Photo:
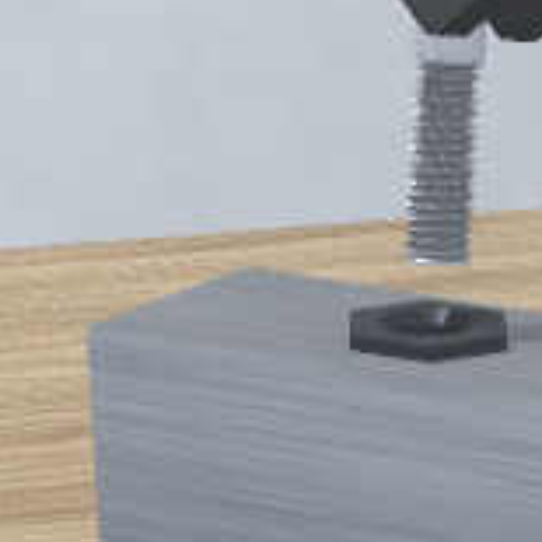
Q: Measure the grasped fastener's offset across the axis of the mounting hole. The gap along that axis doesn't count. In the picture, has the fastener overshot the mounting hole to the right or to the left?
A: It has overshot to the right.

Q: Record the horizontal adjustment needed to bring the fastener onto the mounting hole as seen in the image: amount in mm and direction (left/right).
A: 1.5 mm left

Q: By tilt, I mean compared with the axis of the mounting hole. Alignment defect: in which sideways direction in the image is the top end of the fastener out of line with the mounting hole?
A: Right

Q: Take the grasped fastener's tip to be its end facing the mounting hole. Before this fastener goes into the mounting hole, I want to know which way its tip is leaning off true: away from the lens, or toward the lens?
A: Toward the lens

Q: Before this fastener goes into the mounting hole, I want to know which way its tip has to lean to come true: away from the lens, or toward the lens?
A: Away from the lens

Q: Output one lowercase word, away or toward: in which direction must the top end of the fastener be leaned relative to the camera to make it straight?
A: toward
